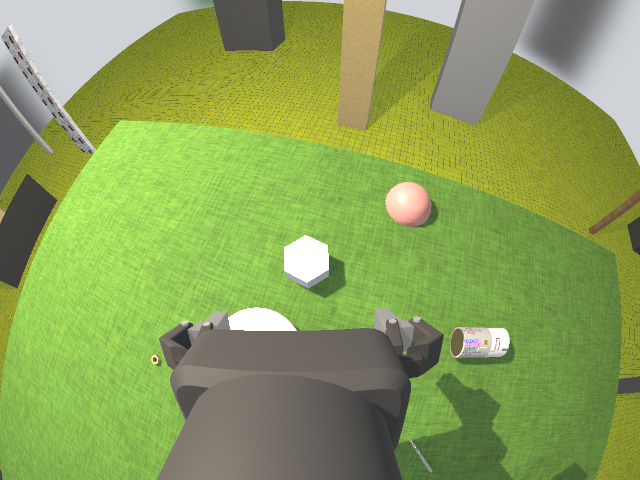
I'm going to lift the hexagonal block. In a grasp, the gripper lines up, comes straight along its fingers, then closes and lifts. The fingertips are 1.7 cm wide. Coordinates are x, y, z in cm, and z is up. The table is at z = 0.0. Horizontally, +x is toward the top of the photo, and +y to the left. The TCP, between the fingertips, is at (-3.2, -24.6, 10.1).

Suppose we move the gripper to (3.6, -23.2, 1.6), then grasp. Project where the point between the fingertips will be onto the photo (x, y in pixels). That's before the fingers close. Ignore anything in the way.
(294, 266)

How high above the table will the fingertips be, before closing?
1.6 cm

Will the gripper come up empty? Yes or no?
No

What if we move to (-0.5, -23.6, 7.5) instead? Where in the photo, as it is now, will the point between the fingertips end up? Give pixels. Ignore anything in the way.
(290, 292)

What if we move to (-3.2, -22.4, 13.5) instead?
(255, 315)
